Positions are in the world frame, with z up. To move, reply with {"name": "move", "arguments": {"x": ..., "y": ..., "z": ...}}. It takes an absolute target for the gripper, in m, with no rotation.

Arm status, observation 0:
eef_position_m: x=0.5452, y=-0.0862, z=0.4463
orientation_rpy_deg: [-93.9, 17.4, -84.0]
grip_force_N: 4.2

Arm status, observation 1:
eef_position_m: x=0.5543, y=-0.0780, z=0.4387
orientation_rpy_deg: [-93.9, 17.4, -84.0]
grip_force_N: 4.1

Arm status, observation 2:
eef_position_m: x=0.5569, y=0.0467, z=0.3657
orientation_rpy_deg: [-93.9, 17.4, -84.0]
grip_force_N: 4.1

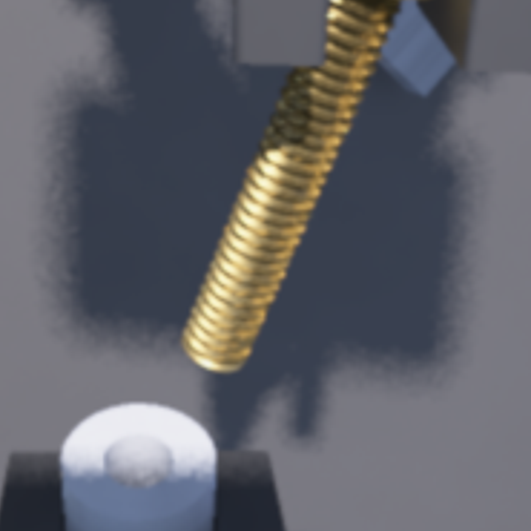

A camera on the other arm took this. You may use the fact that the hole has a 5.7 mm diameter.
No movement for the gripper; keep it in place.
{"name": "move", "arguments": {"x": 0.5569, "y": 0.0467, "z": 0.3657}}
